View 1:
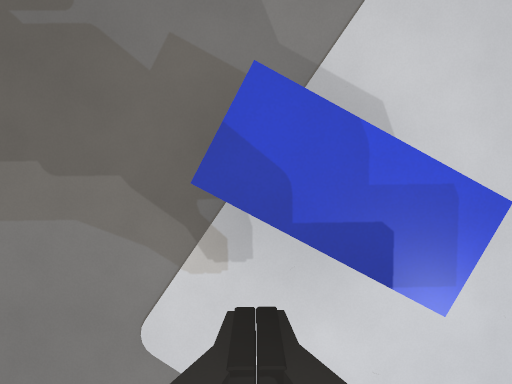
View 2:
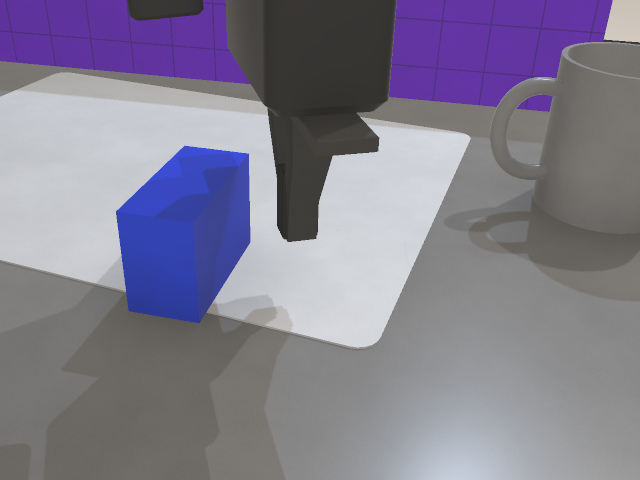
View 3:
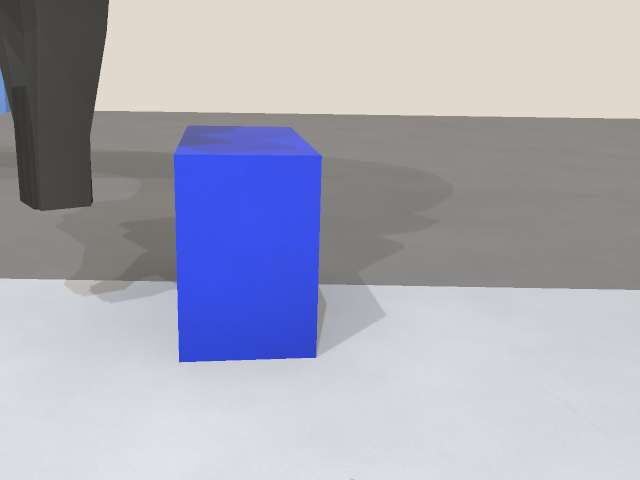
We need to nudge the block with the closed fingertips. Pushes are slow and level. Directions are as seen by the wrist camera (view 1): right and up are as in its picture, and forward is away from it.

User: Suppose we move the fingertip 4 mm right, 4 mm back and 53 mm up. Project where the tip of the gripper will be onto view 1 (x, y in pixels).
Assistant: (267, 169)

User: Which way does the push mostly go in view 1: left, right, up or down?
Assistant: up

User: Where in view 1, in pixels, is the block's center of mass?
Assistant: (328, 186)

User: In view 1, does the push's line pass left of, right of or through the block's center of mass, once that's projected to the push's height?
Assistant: Left of it

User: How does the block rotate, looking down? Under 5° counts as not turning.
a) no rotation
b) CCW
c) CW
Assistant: c
